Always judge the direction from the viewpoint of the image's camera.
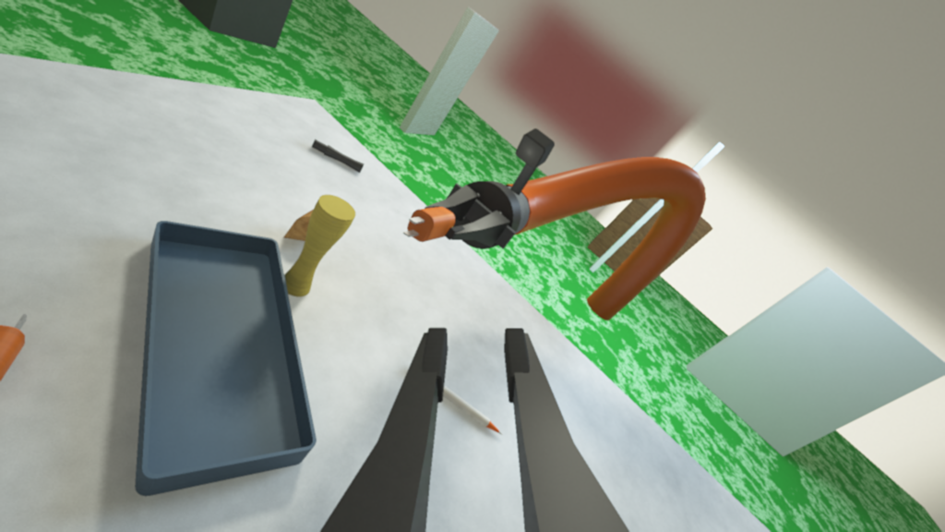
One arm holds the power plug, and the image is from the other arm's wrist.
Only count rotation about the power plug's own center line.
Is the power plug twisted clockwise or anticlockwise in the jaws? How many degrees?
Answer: Anticlockwise, 8°
